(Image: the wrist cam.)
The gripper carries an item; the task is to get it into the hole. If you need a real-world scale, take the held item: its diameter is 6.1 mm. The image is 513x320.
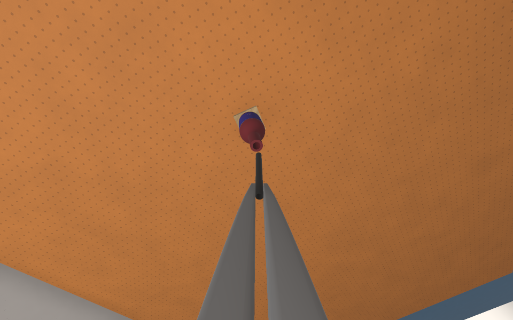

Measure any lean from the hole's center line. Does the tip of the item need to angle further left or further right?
Further left
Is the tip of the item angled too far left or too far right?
Too far right
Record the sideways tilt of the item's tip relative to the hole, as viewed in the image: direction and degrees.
Right, 6.1°
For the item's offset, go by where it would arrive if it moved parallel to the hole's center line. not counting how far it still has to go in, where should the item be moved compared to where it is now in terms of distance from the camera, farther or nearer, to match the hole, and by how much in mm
nearer, 7 mm
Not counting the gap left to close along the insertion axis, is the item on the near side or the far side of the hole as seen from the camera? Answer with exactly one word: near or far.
far
